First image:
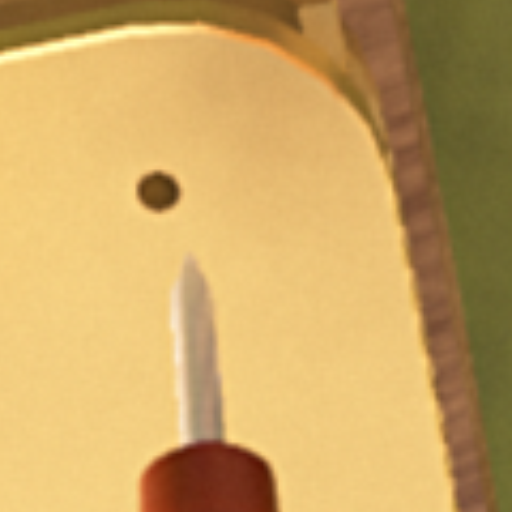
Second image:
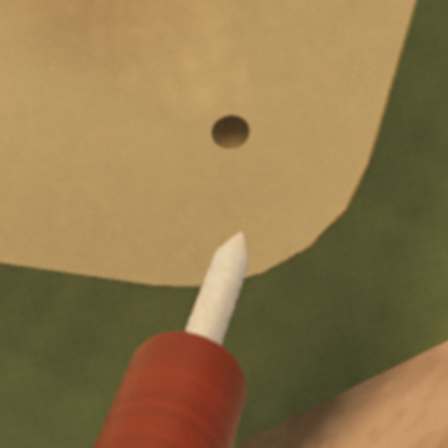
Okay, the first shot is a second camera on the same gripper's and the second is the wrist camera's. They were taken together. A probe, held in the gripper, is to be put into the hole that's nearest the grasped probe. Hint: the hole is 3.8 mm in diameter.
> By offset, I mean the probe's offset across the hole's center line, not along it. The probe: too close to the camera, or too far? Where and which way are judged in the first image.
Too close

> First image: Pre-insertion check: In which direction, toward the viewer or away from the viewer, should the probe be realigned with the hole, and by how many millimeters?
Away from the viewer, 1.5 mm

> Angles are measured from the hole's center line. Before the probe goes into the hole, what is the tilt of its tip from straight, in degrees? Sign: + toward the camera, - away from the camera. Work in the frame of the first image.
+15°

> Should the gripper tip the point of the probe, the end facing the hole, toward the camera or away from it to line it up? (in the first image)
Away from it

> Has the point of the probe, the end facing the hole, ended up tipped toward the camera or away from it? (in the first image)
Toward the camera

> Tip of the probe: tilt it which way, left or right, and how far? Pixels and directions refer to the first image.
7° to the right

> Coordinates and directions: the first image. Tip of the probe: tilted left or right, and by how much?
Left by 7°

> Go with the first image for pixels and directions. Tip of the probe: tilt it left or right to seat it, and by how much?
Right by 7°

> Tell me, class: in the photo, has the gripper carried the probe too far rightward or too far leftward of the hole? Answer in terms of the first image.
It has carried it too far rightward.

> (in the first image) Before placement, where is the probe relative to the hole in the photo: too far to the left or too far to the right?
It's too far to the right.
